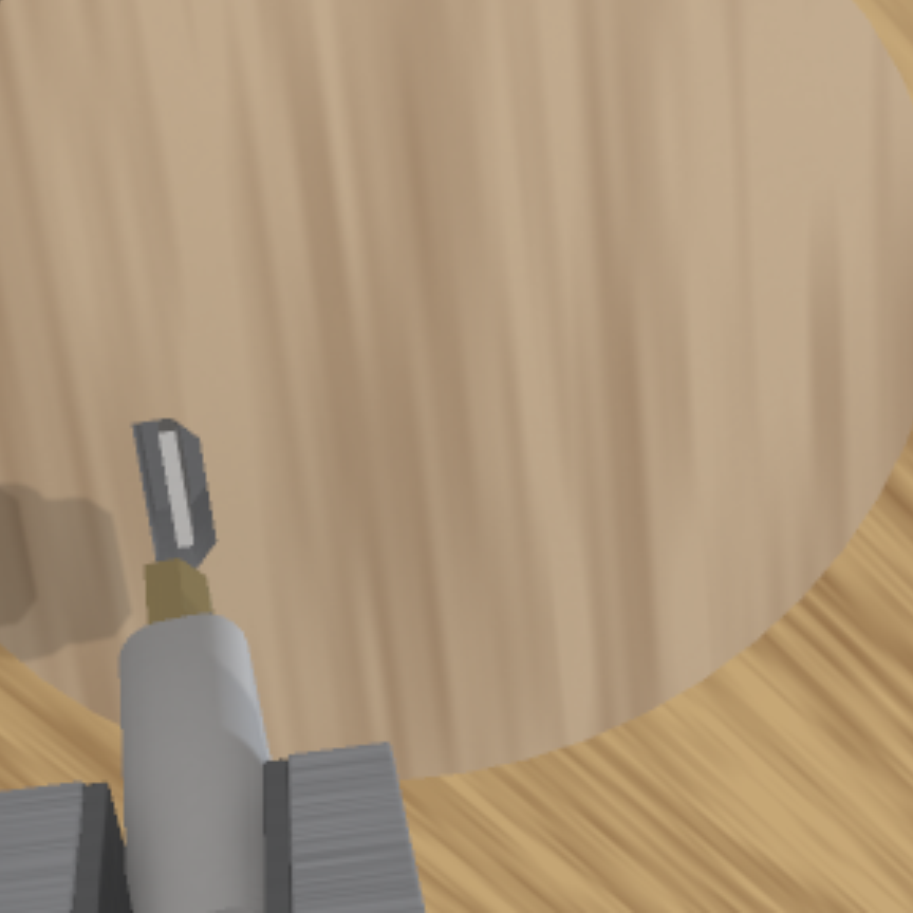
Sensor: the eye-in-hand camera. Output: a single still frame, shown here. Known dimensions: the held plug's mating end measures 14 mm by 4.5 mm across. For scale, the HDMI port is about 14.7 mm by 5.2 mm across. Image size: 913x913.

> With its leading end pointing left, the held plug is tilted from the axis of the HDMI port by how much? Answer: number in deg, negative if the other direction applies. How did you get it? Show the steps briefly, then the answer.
Leading end at (188, 632)
20 mm back along its center line: (206, 822)
If it were straight, that would be at (202, 830)
The difference has a component of 4.5 px right
At about 14.84 px/mm, that's 4.5 / 14.84 = 0.3 mm
Its back end leans asin(0.3 / 20) = 1° that way, so its leading end points left
Answer: 1
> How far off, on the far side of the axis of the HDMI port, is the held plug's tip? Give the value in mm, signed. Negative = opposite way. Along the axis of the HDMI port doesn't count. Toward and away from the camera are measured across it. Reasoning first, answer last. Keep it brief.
Leading end at (188, 632), HDMI port at (176, 495)
Gap along the axis ≈ 9.0 mm
Pushed straight in, it lands at (183, 559)
Its miss has a component of 64.5 px away from the camera
Scale that way ≈ 10.29 px/mm
Offset = 64.5 / 10.29 = 6.3 mm
Answer: 6.3
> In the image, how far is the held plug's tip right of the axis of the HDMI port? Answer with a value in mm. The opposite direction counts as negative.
0.2
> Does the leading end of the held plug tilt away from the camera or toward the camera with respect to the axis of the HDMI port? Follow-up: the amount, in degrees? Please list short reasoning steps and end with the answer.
If it were straight, the held plug would be seen about 39° from end-on
It's seen about 37° from end-on
Its back end leans 39 - 37 = 2° toward the camera, so its leading end points away from the camera
Answer: Away, 2°
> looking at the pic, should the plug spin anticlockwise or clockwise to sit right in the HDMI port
clockwise
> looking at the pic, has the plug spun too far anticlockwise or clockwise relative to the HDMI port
anticlockwise
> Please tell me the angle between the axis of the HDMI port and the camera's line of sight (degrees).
35°
